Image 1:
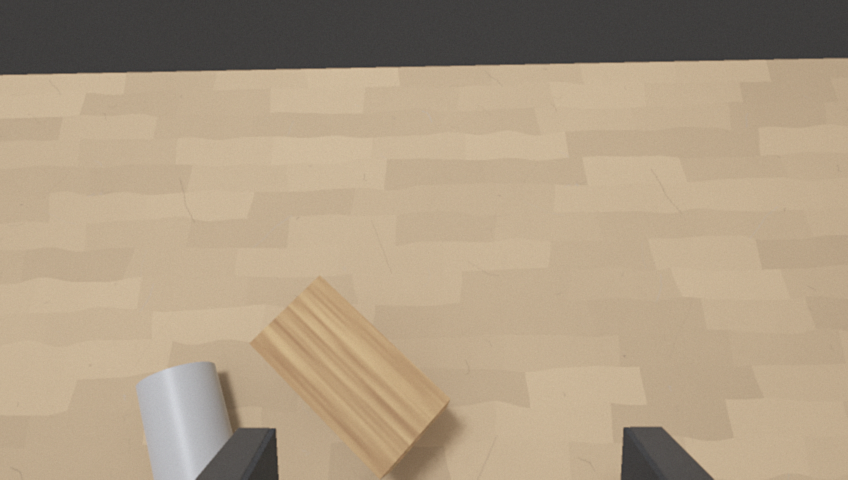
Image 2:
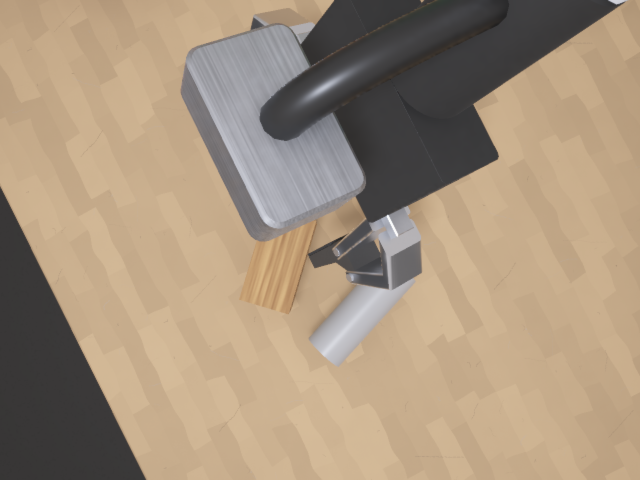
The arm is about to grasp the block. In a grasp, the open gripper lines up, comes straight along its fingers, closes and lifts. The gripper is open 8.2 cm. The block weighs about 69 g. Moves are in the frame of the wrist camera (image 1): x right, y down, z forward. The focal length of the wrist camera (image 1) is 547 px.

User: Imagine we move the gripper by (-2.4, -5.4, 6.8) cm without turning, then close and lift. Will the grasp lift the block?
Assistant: No.

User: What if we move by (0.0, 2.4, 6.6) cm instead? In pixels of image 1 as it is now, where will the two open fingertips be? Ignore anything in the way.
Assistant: (326, 457) and (555, 456)

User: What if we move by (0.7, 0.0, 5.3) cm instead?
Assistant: (339, 401) and (583, 400)

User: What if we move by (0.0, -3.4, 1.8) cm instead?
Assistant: (295, 314) and (597, 313)
